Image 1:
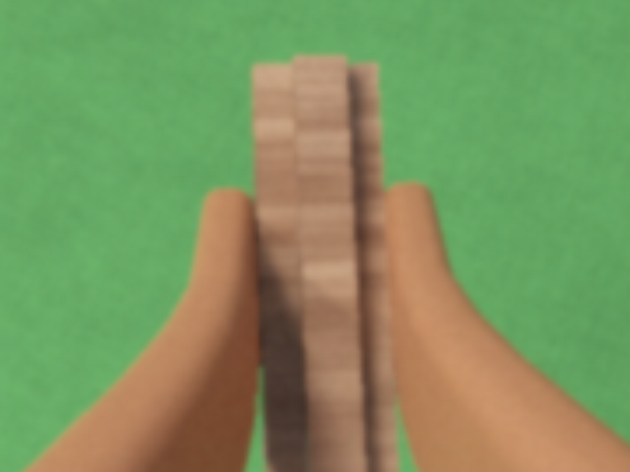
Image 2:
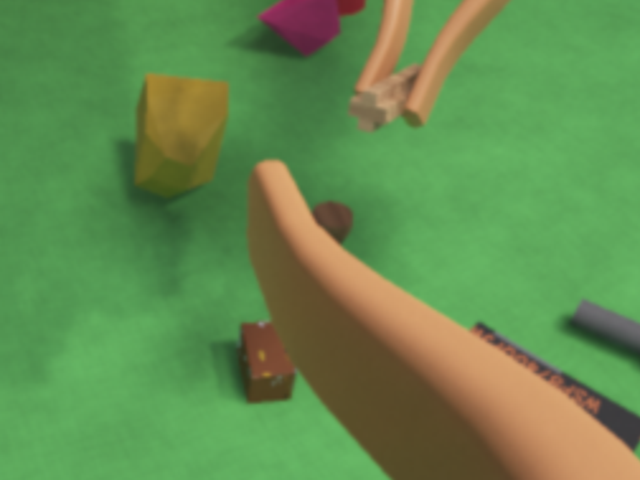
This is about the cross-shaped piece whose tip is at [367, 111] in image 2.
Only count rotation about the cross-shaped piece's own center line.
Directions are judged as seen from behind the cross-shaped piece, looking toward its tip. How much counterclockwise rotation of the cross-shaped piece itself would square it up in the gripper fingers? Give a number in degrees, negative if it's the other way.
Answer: 6.5
